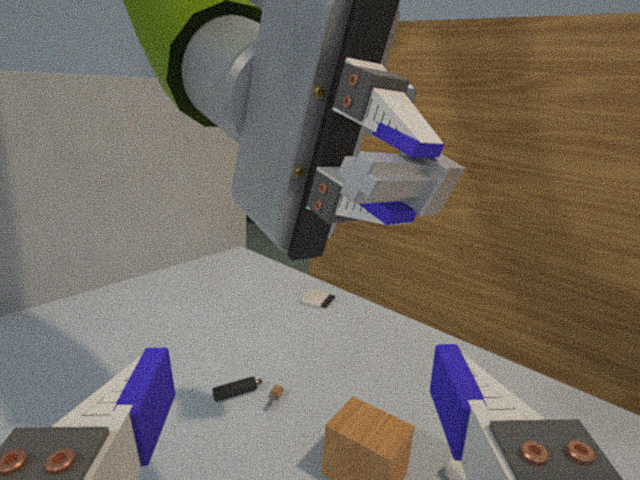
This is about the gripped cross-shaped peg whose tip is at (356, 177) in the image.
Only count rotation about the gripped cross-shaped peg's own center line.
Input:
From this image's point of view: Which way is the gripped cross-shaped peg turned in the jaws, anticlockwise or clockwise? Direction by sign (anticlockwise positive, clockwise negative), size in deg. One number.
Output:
-6

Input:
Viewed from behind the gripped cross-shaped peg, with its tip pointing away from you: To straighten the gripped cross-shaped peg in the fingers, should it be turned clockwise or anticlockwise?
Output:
clockwise

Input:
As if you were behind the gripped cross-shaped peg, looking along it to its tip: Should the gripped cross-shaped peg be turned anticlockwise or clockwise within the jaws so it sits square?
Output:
clockwise

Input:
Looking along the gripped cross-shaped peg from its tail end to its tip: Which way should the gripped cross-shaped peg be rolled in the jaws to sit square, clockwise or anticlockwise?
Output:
clockwise
